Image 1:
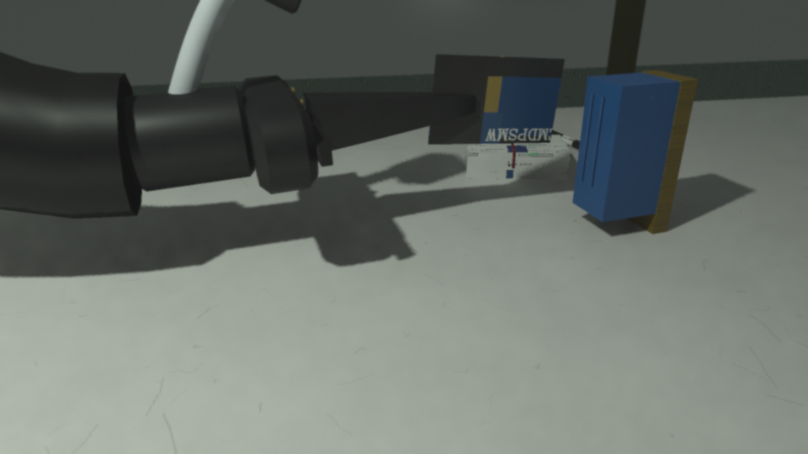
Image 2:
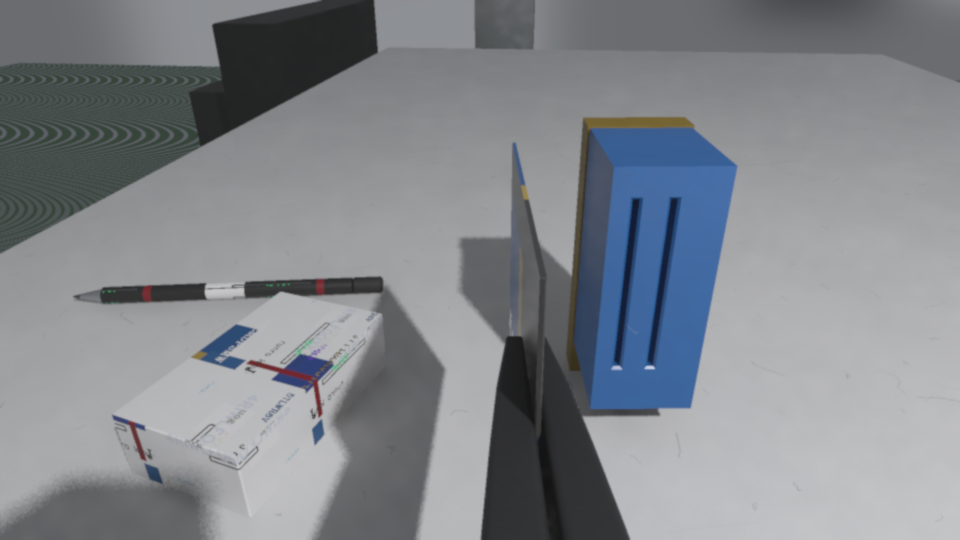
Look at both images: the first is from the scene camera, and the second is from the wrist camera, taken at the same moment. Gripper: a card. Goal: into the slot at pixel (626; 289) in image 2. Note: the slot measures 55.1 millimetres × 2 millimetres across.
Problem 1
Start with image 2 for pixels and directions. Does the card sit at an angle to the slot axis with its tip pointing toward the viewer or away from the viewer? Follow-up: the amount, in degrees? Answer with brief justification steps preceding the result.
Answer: If it were straight, the card would be seen about 25° from end-on
It's seen about 20° from end-on
Its rear end leans 25 - 20 = 5° toward the viewer, so its tip points away from the viewer
Answer: away, 5°
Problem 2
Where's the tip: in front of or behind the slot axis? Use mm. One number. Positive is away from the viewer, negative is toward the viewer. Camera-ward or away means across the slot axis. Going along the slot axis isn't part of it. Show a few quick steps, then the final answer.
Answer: Image 2: tip at x=512, y=241, slot at x=626, y=289
Image 1: tip at x=557, y=102, slot at x=587, y=140
Let g be the gap along the axis, d the offset away from image 2's camera, and s the offset to the right in image 2
s ≈ -26.5 mm
In image 2 it looks -23.5 mm out along the axis: 0.53 g + 0.84 d + 0.11 s = -23.5
In image 1 it looks 16.6 mm out along the axis: 0.83 g + 0.01 d - 0.56 s = 16.6
Solving: g = 2.4 mm, d = -26.0 mm
Answer: -26.0
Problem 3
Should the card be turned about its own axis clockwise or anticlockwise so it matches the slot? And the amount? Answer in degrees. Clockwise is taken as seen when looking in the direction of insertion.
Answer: 0°
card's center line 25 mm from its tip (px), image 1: x=522, y=101
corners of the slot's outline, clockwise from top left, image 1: x=591, y=94, x=593, y=95, x=582, y=182, x=580, y=181
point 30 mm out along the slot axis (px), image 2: x=652, y=350
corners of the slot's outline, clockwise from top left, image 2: x=632, y=201, x=640, y=201, x=620, y=366, x=613, y=366
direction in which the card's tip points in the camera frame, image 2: [0.01, -0.38, 0.92]
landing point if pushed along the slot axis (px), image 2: x=511, y=237
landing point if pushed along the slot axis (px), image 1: x=560, y=101
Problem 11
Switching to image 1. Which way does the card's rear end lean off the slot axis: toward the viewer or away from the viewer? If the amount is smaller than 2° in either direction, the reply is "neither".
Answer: neither
